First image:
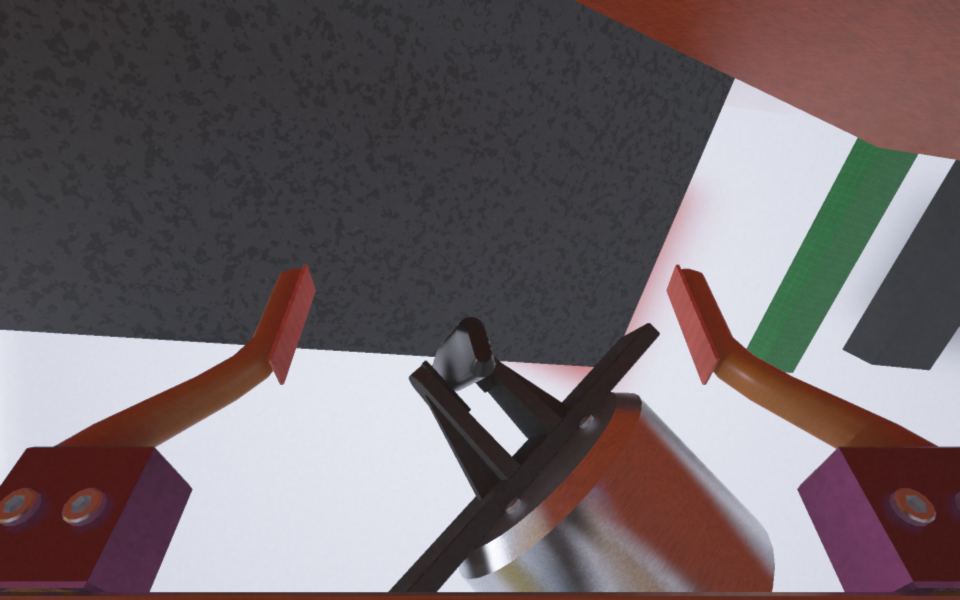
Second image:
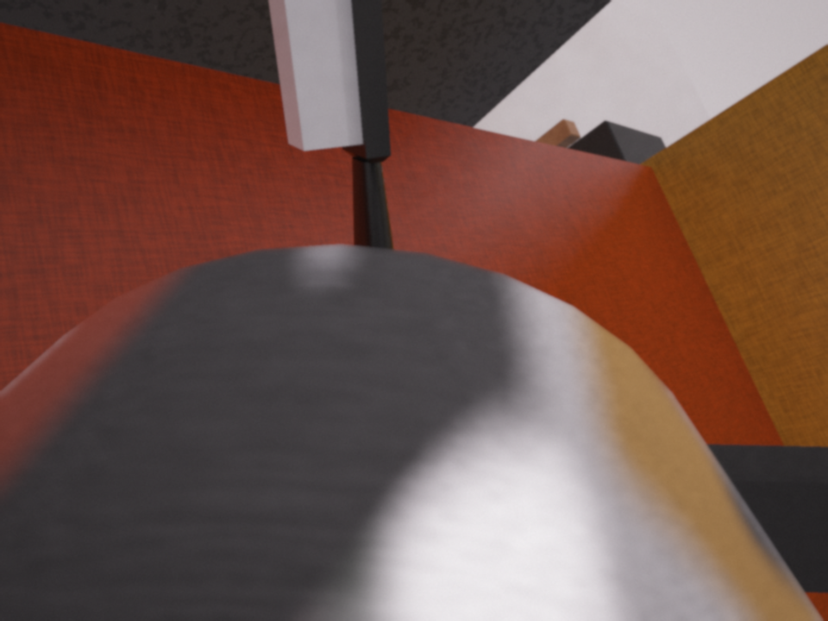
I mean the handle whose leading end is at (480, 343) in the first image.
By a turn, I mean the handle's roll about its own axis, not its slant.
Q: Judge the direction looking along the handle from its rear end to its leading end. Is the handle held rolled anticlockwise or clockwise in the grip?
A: Anticlockwise
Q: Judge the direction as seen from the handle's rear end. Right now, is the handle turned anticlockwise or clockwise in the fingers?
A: Anticlockwise
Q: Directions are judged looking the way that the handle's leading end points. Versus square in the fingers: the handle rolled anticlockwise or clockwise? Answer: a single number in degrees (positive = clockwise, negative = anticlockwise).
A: -26
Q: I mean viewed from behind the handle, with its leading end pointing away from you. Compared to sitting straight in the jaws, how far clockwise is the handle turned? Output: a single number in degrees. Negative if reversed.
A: -26
